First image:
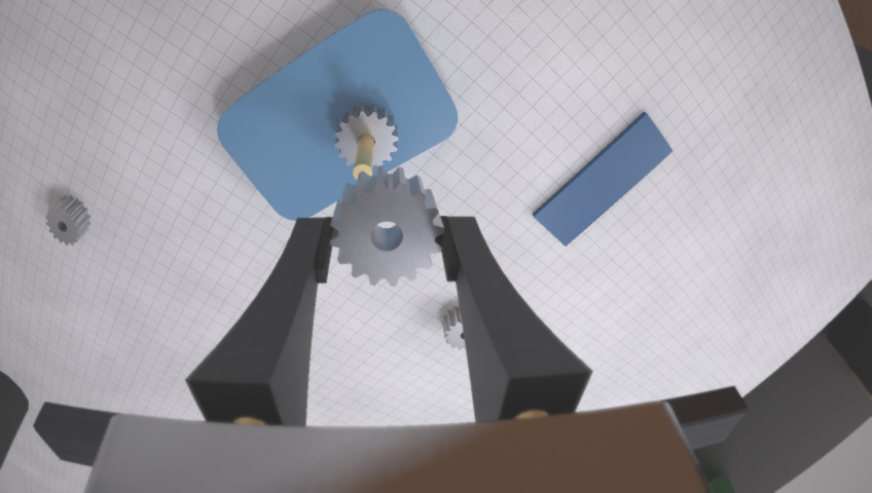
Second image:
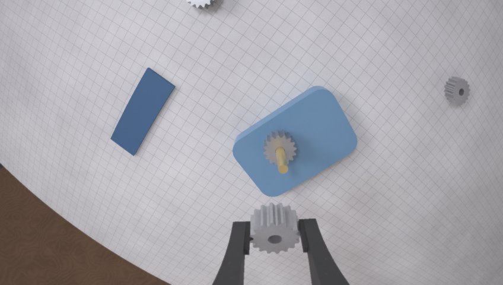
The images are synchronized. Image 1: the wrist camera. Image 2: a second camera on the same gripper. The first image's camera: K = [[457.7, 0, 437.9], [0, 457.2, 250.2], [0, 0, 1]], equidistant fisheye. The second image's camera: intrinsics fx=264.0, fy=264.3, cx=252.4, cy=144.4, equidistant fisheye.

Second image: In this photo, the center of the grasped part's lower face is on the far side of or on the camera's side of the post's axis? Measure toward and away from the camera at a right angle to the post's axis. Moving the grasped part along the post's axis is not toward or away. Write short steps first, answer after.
The second image: leading end at (274,219), post at (283,169)
The first image: leading end at (386,214), post at (362,173)
Let g be the gap along the axis, d the offset away from the second image's camera, and s the offset to the right in the second image
s ≈ -8.7 mm
In the second image it looks 25.7 mm out along the axis: 0.47 g + 0.88 d + 0.05 s = 25.7
In the first image it looks 9.7 mm out along the axis: 0.42 g - 0.89 d + 0.19 s = 9.7
Solving: g = 42.2 mm, d = 7.2 mm
Answer: Far side

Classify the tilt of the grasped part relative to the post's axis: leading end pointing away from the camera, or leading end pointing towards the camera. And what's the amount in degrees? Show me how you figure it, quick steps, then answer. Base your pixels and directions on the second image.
If it were straight, the grasped part would be seen about 39° from end-on
It's seen about 48° from end-on
Its rear end leans 48 - 39 = 9° away from the camera, so its leading end points towards the camera
Answer: Towards, 9 degrees

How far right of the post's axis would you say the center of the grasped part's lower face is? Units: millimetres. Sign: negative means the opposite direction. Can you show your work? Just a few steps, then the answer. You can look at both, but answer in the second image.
Leading end at (274,219), post at (283,169)
Gap along the axis ≈ 42.3 mm
Pushed straight on, it lands at (271,180)
Its miss has a component of 13.1 px left
Scale that way ≈ 1.5 px/mm
Offset = 13.1 / 1.5 = 8.7 mm
Answer: -8.7
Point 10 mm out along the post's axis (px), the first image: (361,186)
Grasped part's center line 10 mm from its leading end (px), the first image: (386,230)
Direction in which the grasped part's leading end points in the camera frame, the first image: [-0.11, -0.42, 0.90]
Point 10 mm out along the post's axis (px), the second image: (284,176)
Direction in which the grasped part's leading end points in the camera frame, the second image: [0.02, -0.52, 0.85]
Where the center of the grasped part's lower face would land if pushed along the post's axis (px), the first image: (386,151)
